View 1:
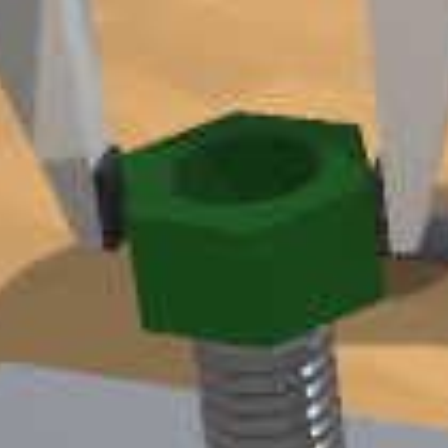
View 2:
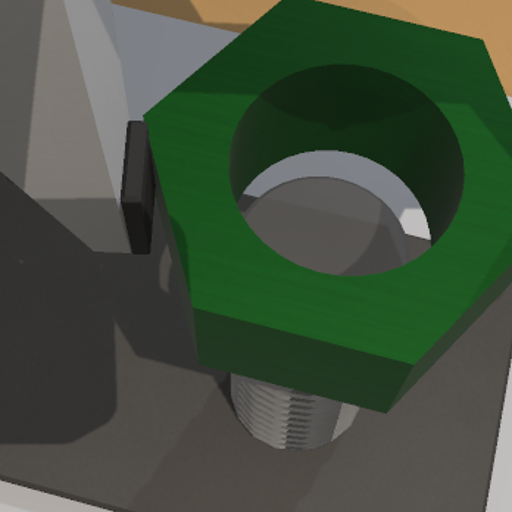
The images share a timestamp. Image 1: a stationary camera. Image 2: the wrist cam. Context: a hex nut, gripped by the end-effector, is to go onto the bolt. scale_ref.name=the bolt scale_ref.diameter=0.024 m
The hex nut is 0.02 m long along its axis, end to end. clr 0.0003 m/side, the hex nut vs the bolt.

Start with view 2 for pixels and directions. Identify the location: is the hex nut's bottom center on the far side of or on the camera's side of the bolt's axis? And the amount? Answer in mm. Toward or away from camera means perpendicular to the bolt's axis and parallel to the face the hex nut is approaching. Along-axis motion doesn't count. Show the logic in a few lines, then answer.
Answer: View 2: bottom at (329, 240), bolt at (321, 254)
View 1: bottom at (258, 283), bolt at (260, 314)
Let g be the gap along the axis, d the offset away from view 2's camera, and s the offset to the right in view 2
s ≈ 0.7 mm
In view 2 it looks 1.8 mm out along the axis: 0.4 g + 0.92 d - 0.01 s = 1.8
In view 1 it looks 5.0 mm out along the axis: 0.89 g + 0.42 d - 0.2 s = 5.0
Solving: g = 6.1 mm, d = -0.7 mm
Answer: Camera's side, 0.7 mm
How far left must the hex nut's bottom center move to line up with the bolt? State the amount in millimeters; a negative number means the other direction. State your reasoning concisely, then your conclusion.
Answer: Bottom at (329, 240), bolt at (321, 254)
Gap along the axis ≈ 6.1 mm
Pushed straight on, it lands at (325, 260)
Its miss has a component of 5.6 px right
Scale that way ≈ 7.88 px/mm
Offset = 5.6 / 7.88 = 0.7 mm
Answer: 0.7
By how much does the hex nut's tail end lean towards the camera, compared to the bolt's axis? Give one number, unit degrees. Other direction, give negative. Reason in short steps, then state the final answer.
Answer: Bottom at (329, 240)
20 mm back along its center line: (346, 167)
If it were straight, that would be at (345, 163)
The difference has a component of 3.4 px towards the camera
At about 8.41 px/mm, that's 3.4 / 8.41 = 0.4 mm
Its tail end leans asin(0.4 / 20) = 1° that way, so its bottom points away from the camera
Answer: 1
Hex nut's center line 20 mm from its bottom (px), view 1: (245, 171)
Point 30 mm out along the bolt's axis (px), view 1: (240, 145)
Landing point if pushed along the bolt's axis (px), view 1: (262, 316)
